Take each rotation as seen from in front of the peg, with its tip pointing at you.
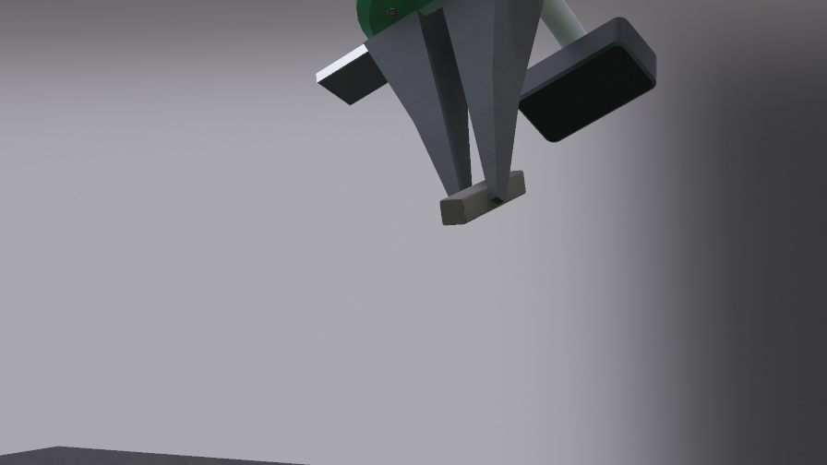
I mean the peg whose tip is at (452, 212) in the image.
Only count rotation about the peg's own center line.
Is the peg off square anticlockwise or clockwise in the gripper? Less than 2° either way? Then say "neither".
Clockwise
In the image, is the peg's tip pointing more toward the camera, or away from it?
Toward
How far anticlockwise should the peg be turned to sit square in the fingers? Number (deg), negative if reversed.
23
